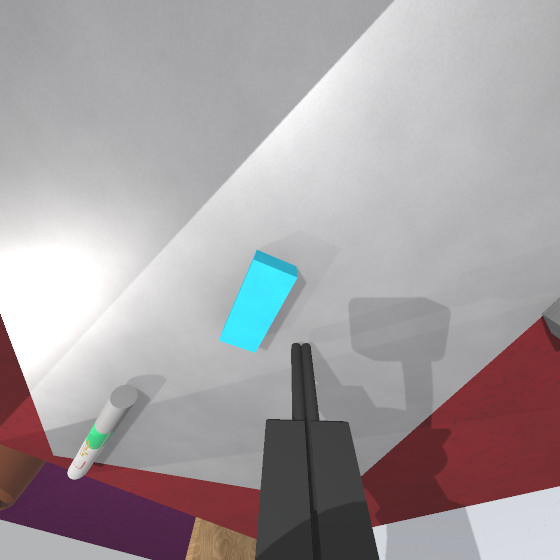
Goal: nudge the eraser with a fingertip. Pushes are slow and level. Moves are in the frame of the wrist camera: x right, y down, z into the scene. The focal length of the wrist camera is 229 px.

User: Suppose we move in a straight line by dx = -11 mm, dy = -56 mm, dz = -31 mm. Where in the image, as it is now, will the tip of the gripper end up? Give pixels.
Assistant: (282, 244)

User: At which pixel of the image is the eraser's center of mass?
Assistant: (255, 305)

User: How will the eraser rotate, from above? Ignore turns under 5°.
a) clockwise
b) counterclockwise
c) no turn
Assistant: b
